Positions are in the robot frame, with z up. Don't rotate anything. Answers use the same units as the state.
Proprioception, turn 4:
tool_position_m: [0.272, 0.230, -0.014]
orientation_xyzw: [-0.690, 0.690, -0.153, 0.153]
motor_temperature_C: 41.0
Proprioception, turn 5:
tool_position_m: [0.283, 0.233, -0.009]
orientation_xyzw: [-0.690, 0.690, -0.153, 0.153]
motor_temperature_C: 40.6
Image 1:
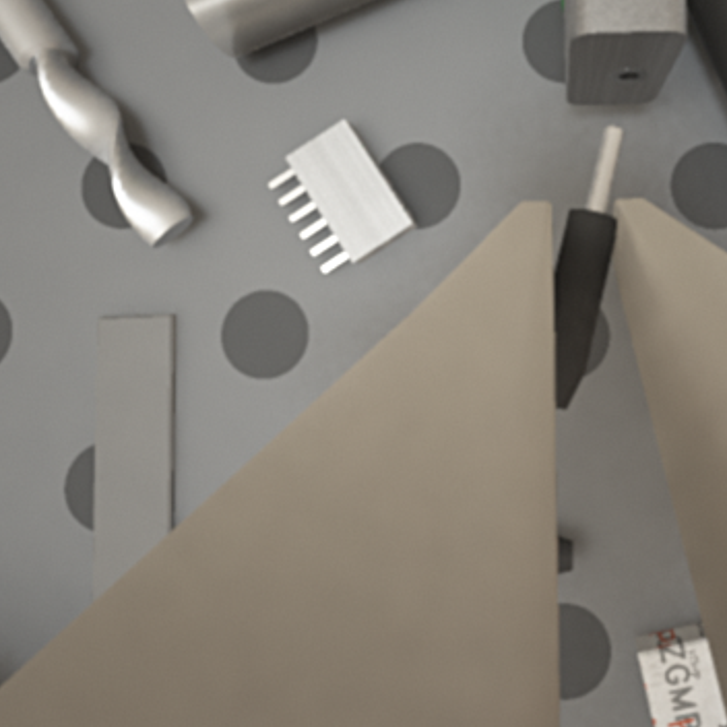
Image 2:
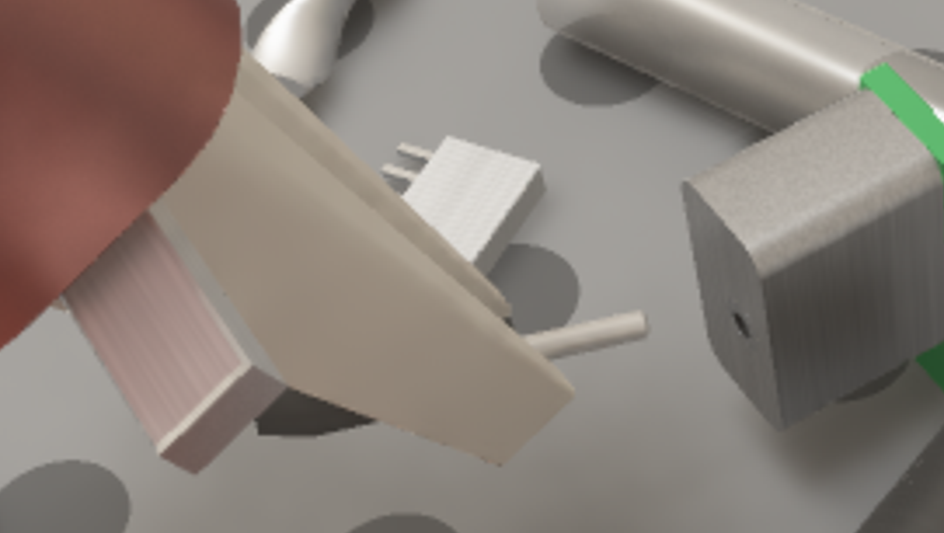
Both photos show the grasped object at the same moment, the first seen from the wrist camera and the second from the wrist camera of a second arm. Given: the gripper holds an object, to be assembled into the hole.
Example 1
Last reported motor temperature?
40.6 C
